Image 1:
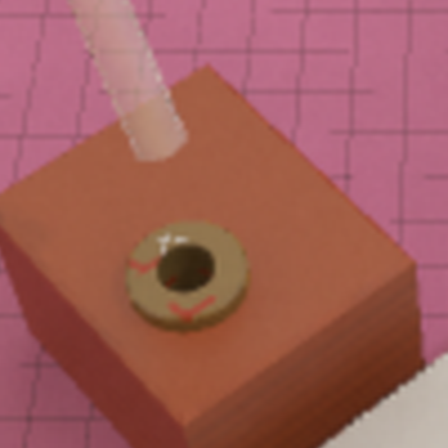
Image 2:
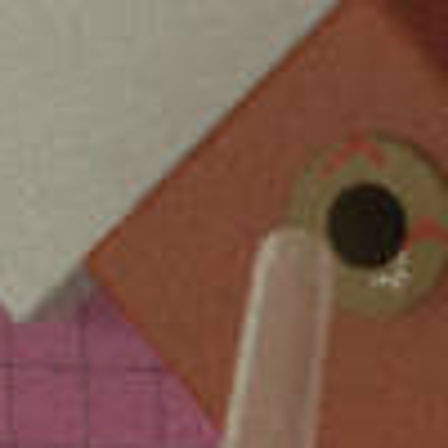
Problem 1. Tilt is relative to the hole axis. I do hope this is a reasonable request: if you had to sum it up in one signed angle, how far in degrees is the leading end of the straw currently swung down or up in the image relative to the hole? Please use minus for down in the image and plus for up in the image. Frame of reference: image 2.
+18°

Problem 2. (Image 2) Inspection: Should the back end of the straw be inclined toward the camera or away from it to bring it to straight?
The back end should be inclined 12° away from the camera.

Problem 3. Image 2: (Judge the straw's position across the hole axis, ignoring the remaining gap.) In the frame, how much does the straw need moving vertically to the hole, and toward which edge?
3 mm, toward the top edge
